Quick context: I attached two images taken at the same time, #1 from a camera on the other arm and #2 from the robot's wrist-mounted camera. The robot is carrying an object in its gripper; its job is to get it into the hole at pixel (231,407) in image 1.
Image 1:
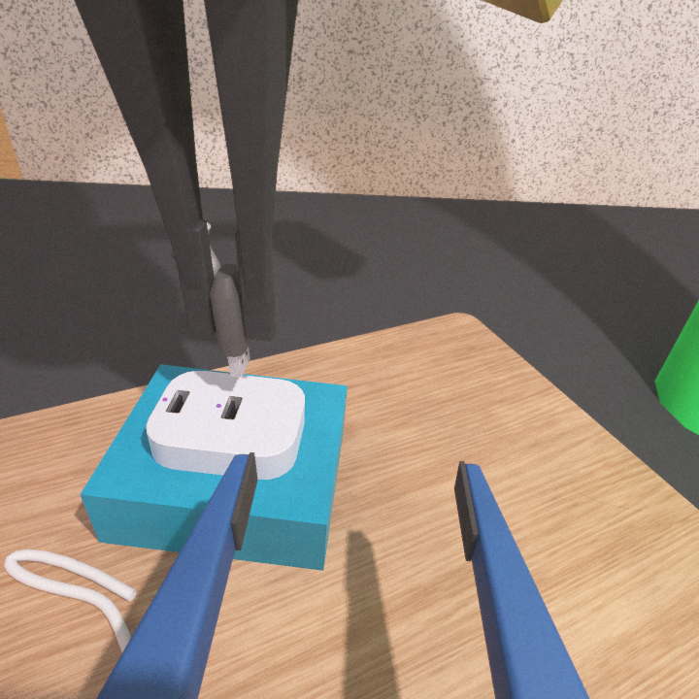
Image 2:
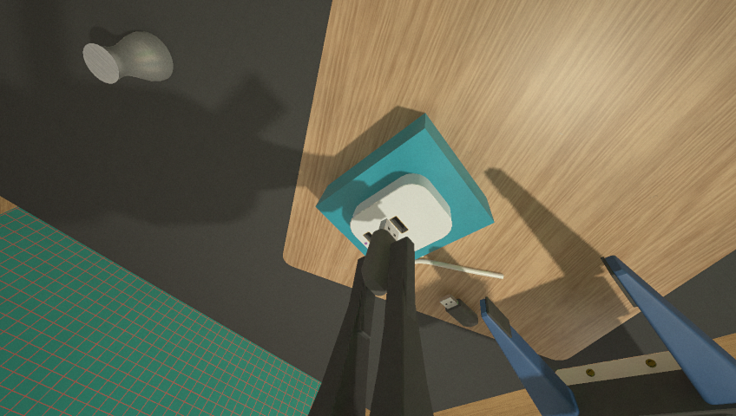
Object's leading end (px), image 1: (240, 367)
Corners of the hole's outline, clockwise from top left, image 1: (229, 396), (242, 397), (233, 419), (220, 418)
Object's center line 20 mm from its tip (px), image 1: (234, 326)
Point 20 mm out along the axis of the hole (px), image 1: (228, 369)
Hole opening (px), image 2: (399, 224)
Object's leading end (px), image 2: (390, 226)
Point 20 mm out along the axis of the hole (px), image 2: (396, 246)
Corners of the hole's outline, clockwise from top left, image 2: (389, 219), (396, 215), (408, 229), (401, 233)
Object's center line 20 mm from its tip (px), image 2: (384, 251)
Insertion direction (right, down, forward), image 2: [0.17, -0.55, 0.82]
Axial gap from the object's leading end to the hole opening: 13.8 mm
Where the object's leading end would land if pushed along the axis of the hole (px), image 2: (392, 213)
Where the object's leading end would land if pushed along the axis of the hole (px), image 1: (242, 393)

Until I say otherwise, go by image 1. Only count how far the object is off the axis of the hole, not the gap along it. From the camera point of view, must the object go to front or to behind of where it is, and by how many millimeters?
To front, 8.0 mm

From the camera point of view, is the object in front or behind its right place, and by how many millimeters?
Behind, 8.0 mm

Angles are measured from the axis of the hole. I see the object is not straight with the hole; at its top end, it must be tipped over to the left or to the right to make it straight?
It must be tipped to the right.

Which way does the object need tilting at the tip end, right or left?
Left

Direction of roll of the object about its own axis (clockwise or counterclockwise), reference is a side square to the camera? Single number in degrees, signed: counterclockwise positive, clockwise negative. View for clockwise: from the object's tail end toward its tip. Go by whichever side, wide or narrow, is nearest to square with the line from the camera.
-23
